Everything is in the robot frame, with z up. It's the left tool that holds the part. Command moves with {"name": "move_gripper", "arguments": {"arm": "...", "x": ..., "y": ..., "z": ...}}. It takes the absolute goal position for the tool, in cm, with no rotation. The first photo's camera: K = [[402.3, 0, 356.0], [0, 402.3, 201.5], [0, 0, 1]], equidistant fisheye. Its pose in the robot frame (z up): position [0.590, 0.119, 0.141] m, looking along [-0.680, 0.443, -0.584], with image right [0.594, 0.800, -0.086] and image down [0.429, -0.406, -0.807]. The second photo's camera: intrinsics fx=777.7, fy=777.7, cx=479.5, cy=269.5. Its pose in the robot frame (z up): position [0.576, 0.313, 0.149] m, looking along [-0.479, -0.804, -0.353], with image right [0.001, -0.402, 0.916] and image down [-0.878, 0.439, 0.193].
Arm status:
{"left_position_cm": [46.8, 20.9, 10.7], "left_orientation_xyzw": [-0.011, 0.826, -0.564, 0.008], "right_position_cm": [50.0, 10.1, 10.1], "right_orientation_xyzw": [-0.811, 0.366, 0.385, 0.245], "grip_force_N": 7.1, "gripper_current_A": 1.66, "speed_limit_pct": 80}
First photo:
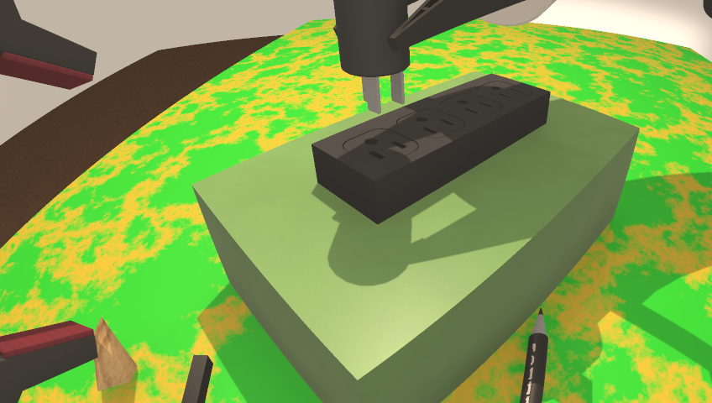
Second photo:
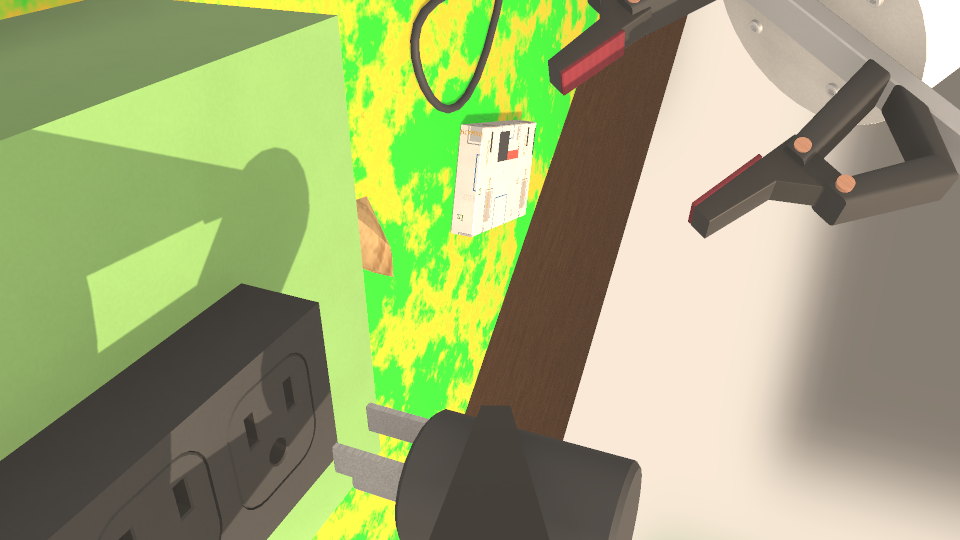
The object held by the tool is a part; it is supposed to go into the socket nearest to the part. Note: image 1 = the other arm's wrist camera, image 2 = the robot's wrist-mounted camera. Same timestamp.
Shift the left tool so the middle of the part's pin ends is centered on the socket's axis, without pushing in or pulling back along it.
{"name": "move_gripper", "arguments": {"arm": "left", "x": 46.8, "y": 20.9, "z": 10.7}}
